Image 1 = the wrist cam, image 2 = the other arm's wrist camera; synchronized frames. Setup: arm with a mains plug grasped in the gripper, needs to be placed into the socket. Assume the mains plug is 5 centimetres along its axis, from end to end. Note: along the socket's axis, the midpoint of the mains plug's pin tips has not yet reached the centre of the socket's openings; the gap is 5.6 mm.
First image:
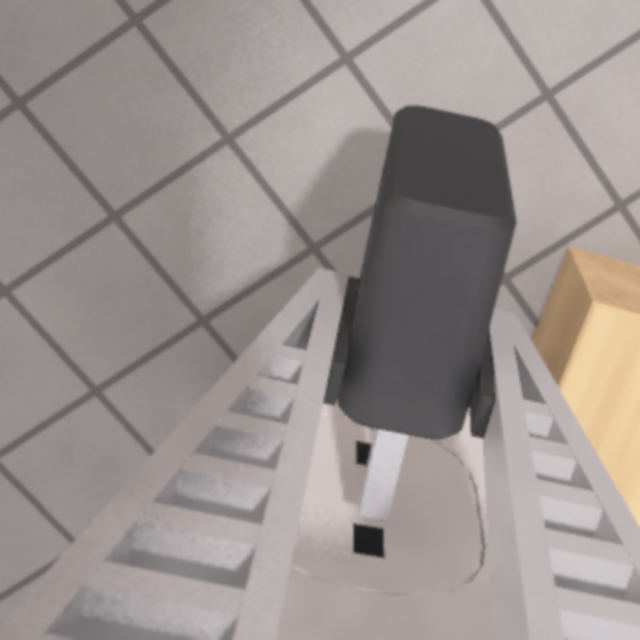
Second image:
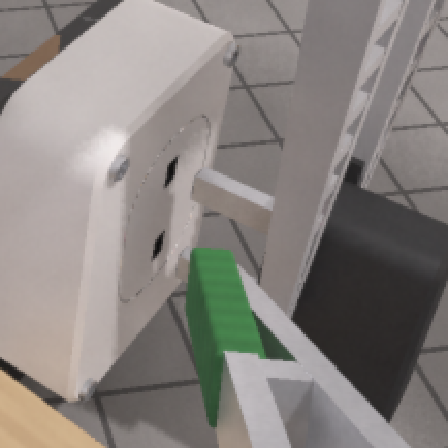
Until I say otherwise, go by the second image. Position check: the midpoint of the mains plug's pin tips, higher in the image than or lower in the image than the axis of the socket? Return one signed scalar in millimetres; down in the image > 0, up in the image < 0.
0
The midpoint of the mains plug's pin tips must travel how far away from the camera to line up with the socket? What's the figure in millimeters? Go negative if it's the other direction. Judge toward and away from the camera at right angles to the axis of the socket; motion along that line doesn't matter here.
0
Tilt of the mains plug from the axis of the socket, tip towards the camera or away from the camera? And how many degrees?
towards, 1°
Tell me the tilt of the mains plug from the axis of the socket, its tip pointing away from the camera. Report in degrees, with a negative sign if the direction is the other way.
-1
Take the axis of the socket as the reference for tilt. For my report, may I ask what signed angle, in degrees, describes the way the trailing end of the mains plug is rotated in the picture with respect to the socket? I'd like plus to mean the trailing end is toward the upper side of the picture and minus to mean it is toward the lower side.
+2°
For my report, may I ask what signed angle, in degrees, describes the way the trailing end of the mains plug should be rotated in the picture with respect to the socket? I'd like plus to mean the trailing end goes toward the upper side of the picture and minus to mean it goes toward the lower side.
-2°
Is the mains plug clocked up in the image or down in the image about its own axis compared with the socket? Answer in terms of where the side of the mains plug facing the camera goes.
up
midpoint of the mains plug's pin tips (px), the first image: (378, 463)
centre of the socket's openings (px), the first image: (369, 494)
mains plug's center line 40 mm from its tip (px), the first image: (435, 219)
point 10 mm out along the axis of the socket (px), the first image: (384, 438)
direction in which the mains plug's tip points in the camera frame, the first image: [-0.22, 0.92, 0.33]
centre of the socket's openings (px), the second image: (164, 209)
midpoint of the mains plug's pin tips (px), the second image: (187, 222)
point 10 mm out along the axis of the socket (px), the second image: (206, 231)
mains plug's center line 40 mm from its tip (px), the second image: (373, 311)
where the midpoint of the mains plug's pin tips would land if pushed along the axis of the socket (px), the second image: (164, 210)
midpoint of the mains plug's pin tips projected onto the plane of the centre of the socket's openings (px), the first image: (369, 495)
